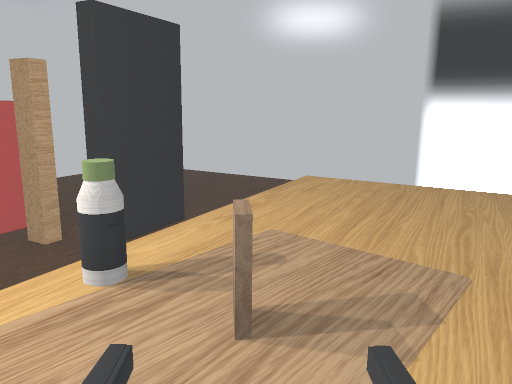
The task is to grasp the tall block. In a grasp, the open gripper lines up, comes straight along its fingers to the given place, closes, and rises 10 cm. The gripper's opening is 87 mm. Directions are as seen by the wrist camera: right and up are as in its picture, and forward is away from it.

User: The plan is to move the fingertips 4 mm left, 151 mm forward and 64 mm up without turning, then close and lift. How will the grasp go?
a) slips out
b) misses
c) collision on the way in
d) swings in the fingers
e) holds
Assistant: b

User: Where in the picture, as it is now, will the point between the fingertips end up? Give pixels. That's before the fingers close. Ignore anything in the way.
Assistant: (247, 188)

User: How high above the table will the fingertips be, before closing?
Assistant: 105 mm

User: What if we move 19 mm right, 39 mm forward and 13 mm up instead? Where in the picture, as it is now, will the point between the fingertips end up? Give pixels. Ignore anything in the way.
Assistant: (292, 295)

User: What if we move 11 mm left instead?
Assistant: (221, 356)

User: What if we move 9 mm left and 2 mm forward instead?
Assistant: (226, 354)
